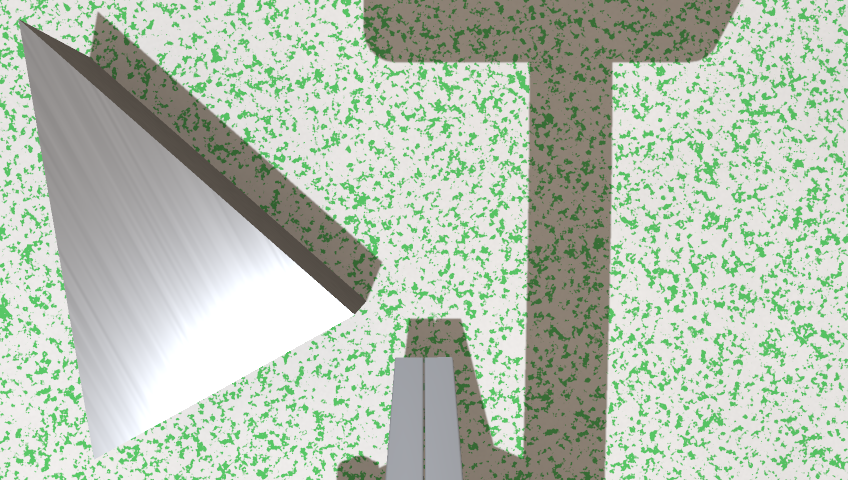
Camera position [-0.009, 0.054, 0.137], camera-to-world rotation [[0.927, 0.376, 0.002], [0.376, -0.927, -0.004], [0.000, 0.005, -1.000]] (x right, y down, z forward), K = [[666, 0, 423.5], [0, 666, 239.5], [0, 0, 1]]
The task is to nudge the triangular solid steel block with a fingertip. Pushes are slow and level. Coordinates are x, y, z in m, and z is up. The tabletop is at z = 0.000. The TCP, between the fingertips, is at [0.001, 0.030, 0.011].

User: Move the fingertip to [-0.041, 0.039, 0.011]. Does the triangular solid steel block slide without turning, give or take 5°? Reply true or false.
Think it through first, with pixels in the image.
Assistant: The push goes from [424, 373] to [234, 243].
In the image, it goes mostly left.
The center of mass is at [181, 262].
The push's line passes above the center of mass.
Pushing left, above the center of mass, turns it counterclockwise.
Answer: false

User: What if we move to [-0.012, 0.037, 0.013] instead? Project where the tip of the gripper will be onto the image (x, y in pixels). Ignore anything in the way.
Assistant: [372, 314]

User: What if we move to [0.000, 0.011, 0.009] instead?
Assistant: [381, 458]

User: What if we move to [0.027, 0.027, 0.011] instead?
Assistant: [543, 436]
